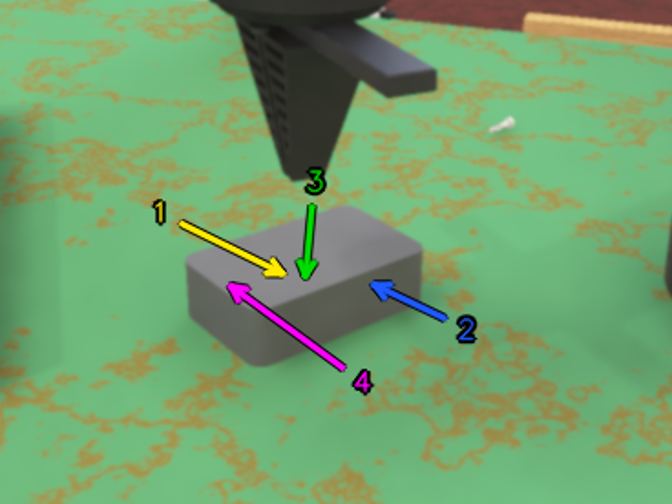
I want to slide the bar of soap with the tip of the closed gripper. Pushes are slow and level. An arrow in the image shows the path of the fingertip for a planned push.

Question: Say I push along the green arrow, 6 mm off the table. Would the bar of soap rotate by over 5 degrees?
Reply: Yes
